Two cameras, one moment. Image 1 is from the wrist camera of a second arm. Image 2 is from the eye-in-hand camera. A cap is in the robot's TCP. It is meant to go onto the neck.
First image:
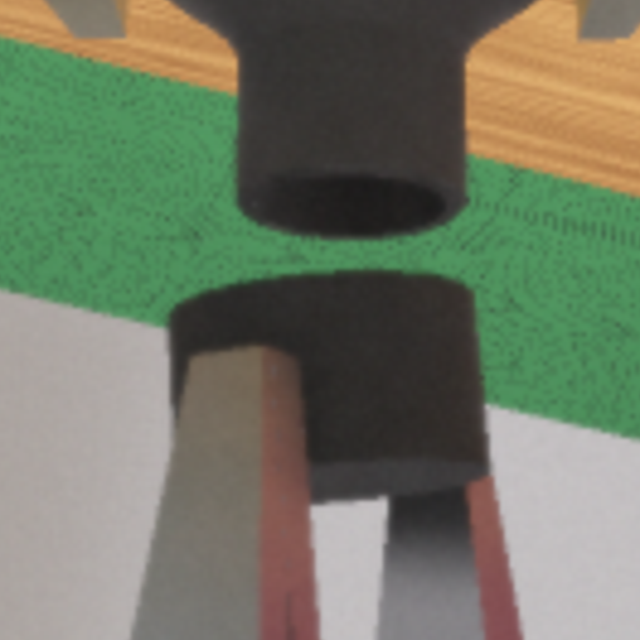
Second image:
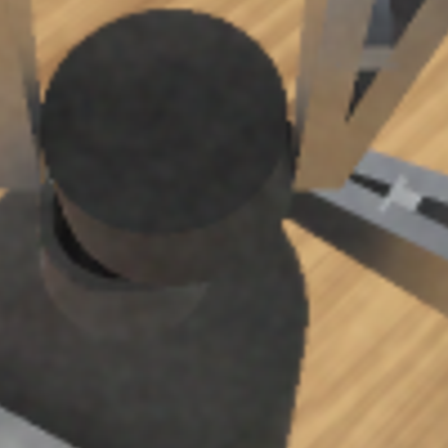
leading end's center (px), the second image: (177, 177)
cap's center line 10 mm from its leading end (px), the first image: (332, 464)
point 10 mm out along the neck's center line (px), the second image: (122, 160)
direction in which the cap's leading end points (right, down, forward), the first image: [-0.08, -0.94, 0.33]

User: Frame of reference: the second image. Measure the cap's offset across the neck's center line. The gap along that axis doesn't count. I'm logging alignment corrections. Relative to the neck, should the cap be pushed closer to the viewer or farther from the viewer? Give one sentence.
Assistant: It should be pushed farther from the viewer.

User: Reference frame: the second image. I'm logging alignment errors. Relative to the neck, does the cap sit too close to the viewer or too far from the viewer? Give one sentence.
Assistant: It sits too close to the viewer.
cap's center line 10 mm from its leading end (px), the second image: (165, 125)

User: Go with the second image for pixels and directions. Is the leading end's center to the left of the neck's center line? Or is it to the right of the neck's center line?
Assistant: right

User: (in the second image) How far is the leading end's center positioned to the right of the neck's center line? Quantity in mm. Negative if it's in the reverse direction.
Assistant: 4.5
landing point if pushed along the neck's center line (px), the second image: (177, 217)
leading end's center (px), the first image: (321, 304)

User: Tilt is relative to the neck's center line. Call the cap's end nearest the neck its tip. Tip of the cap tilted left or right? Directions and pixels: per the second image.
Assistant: Right

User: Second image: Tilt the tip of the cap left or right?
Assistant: Left
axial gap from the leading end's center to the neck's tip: 7.8 mm
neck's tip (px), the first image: (351, 207)
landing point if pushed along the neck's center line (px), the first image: (322, 186)
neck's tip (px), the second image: (124, 212)
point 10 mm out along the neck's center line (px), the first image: (350, 354)
